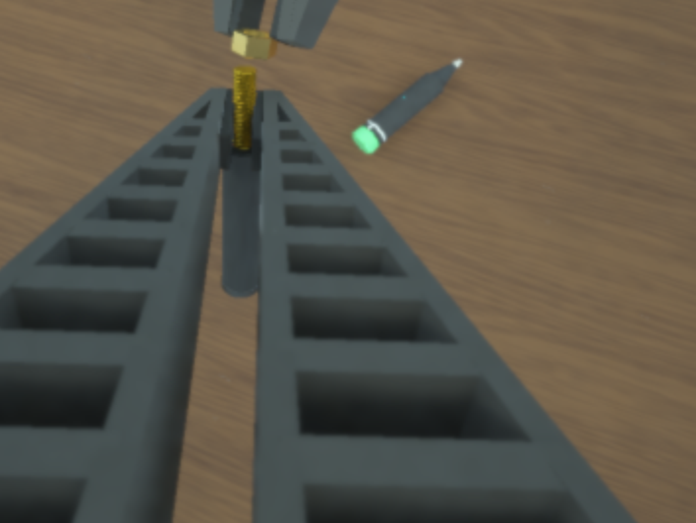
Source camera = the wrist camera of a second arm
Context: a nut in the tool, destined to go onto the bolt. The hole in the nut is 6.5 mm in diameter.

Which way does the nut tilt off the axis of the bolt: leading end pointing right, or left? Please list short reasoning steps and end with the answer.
Leading end at (253, 53)
10 mm back along its center line: (259, 13)
If it were straight, that would be at (254, 13)
The difference has a component of 4.8 px right
At about 4.16 px/mm, that's 4.8 / 4.16 = 1.2 mm
Its rear end leans asin(1.2 / 10) = 7° that way, so its leading end points left
So: Left
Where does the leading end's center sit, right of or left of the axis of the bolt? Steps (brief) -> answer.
Leading end at (253, 53), bolt at (245, 68)
Gap along the axis ≈ 3.5 mm
Pushed straight on, it lands at (253, 67)
Its miss has a component of 8.4 px right
Scale that way ≈ 4.03 px/mm
Offset = 8.4 / 4.03 = 2.1 mm
So: Right
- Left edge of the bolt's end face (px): (233, 68)
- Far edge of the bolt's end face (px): (245, 65)
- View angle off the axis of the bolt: 71°
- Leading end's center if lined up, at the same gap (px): (245, 55)
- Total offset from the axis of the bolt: 2.5 mm
